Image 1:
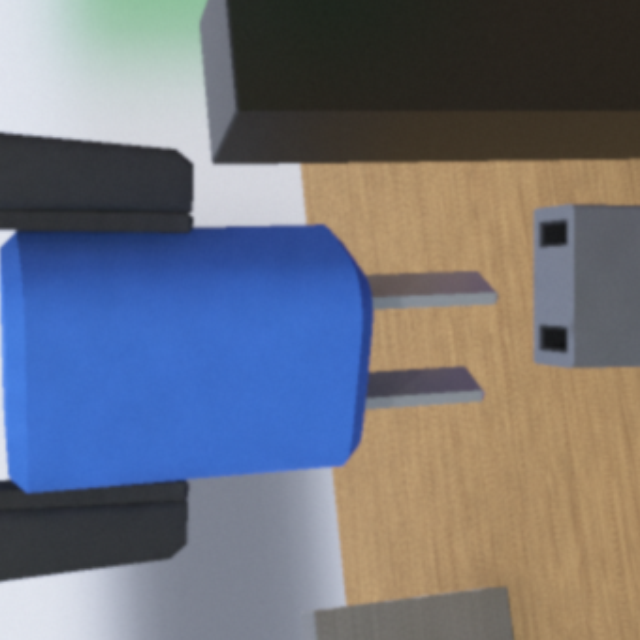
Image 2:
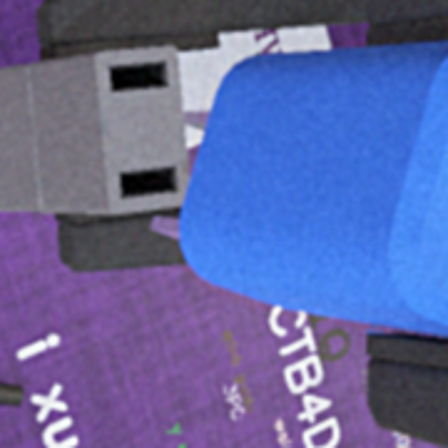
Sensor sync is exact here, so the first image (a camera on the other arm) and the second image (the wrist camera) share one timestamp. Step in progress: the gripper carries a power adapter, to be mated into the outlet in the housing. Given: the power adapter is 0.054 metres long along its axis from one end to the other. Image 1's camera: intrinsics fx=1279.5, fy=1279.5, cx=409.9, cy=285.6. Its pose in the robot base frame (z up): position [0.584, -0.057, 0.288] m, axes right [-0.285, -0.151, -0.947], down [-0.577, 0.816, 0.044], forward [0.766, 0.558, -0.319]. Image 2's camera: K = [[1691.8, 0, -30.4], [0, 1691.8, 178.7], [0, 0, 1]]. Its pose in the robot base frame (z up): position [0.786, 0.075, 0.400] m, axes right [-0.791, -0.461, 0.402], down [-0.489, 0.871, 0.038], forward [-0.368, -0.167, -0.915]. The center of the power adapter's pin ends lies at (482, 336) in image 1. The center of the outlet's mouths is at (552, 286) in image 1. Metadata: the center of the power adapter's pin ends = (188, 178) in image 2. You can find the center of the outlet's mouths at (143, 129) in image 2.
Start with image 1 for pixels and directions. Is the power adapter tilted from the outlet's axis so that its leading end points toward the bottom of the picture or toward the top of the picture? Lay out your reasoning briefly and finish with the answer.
Leading end at (482, 336)
50 mm back along its center line: (45, 358)
If it were straight, that would be at (45, 341)
The difference has a component of 17.0 px toward the bottom of the picture
At about 9.44 px/mm, that's 17.0 / 9.44 = 1.8 mm
Its tail end leans asin(1.8 / 50) = 2° that way, so its leading end points toward the top of the picture
Final answer: Up
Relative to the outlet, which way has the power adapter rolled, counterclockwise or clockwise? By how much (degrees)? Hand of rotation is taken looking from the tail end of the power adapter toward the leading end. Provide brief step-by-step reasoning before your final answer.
Across its leading end, its midline runs from (475, 388) to (489, 281)
Matched to the outlet, that would run from (484, 395) to (480, 276)
So it's rolled about 24° clockwise
Final answer: Clockwise, 24°
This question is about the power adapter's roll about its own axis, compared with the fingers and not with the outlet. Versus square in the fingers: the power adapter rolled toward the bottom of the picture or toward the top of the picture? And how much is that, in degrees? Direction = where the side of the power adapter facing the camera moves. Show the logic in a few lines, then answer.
Across its leading end, its midline runs from (475, 388) to (489, 281)
Square in the fingers, that would run from (481, 394) to (482, 276)
So it's rolled about 18° toward the bottom of the picture
Final answer: Down, 18°
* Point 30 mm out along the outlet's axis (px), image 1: (312, 286)
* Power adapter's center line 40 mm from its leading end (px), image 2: (413, 190)
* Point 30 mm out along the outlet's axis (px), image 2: (288, 119)
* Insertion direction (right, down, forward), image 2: [-0.40, 0.01, 0.92]
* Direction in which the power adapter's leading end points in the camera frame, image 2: [-0.41, -0.03, 0.91]
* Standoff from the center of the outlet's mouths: 9.2 mm
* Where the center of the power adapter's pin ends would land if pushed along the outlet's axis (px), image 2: (148, 178)
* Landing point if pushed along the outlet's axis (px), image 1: (552, 335)
